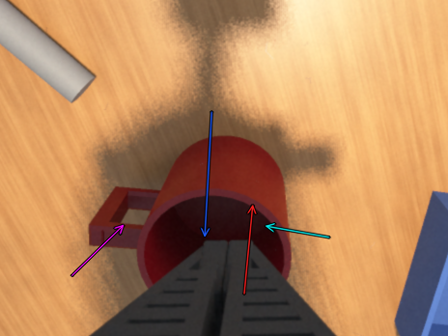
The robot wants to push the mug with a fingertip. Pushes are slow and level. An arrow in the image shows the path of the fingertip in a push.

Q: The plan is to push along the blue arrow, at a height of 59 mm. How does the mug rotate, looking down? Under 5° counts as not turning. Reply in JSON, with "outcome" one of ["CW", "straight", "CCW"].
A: {"outcome": "straight"}
